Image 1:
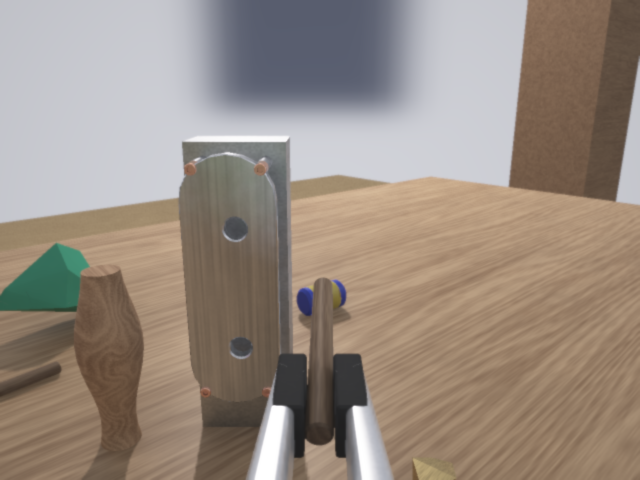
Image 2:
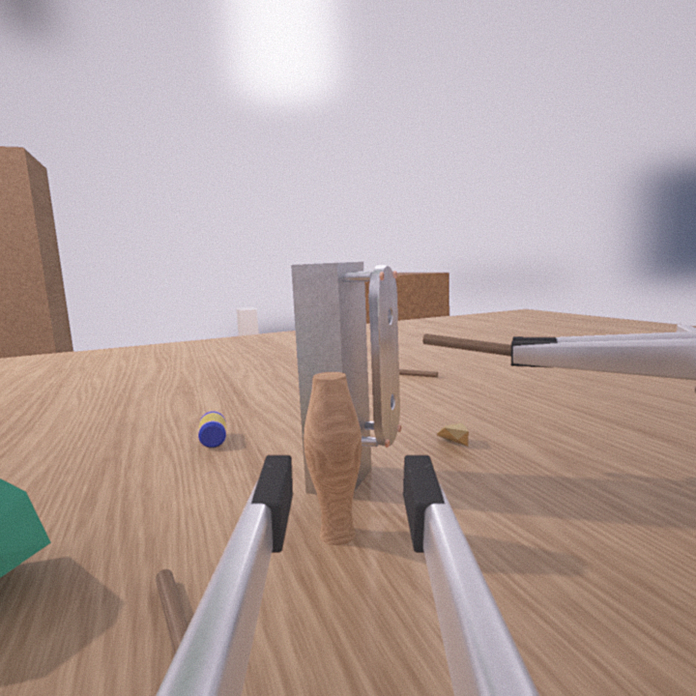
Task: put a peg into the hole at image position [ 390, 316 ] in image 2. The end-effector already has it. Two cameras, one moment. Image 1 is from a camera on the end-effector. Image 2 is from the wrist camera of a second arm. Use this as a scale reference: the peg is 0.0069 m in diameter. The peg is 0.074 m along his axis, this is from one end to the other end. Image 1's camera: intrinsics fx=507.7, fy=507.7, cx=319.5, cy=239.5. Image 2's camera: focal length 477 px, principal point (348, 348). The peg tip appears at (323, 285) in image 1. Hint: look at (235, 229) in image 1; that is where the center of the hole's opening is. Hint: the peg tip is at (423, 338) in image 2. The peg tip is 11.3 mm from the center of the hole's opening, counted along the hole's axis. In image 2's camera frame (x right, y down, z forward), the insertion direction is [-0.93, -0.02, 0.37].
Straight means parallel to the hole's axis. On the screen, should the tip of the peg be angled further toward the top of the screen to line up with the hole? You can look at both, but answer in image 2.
No

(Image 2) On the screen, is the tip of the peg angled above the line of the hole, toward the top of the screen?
Yes

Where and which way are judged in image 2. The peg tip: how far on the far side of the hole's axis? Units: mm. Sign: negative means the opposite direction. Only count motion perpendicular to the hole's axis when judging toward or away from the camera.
35

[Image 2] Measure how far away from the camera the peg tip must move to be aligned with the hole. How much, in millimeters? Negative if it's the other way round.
-35

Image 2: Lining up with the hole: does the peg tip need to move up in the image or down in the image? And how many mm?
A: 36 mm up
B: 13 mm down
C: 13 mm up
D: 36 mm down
C

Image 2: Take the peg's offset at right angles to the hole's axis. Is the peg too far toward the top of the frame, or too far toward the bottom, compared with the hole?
Too far toward the bottom
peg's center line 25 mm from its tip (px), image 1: (322, 321)
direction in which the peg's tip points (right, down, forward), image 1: [0.02, -0.38, 0.92]
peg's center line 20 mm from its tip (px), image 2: (456, 343)
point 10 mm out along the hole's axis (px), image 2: (407, 315)
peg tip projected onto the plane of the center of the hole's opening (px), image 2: (406, 338)
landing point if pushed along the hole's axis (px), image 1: (322, 274)
